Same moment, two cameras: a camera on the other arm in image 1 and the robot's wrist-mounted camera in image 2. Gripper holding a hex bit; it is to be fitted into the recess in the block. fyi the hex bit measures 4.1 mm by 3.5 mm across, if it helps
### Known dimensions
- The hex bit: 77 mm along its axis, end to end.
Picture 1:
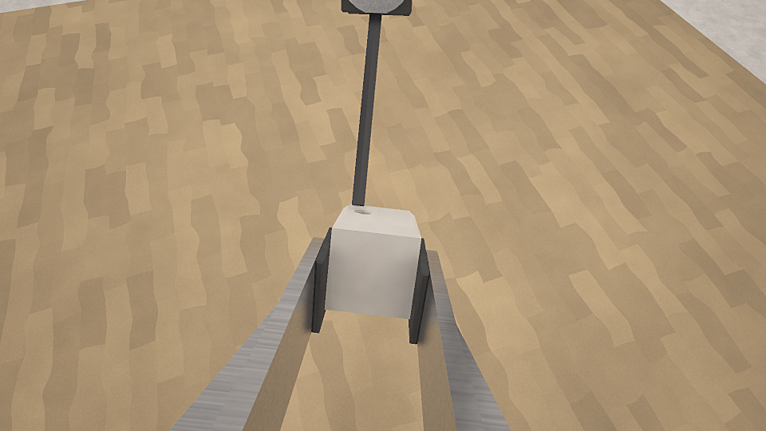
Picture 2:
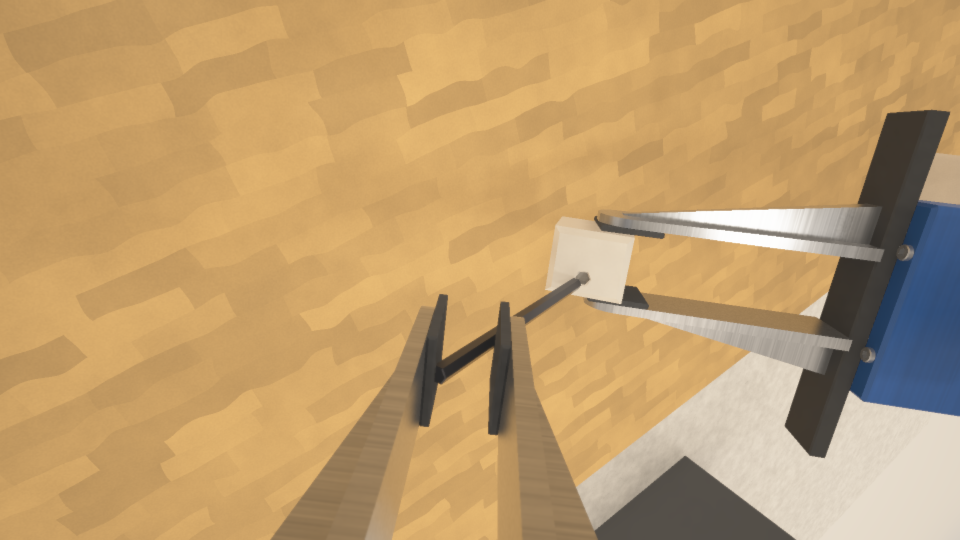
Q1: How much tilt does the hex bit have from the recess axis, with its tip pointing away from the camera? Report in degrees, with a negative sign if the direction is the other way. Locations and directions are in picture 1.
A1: -15
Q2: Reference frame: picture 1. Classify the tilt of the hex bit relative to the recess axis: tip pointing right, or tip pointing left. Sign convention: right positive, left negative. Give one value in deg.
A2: 1
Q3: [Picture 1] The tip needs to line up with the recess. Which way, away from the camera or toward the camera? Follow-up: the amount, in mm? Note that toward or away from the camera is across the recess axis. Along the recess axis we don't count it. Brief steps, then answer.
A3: Picture 1: tip at (358, 205), recess at (363, 212)
Picture 2: tip at (575, 283), recess at (582, 278)
Let g be the gap along the axis, d the offset away from picture 1's camera, and s the offset to the right in picture 1
s ≈ -1.6 mm
In picture 1 it looks 1.6 mm out along the axis: 0.98 g + 0.21 d = 1.6
In picture 2 it looks -1.7 mm across the axis (right is positive): -0.99 d - 0.12 s = -1.7
Solving: g = 1.2 mm, d = 1.9 mm
So: 1.9 mm toward
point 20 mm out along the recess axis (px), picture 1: (371, 139)
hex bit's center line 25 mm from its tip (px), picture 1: (366, 119)
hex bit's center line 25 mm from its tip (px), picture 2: (544, 304)
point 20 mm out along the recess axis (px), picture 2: (577, 296)
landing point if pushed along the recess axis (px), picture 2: (576, 282)
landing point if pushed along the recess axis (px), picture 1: (357, 210)
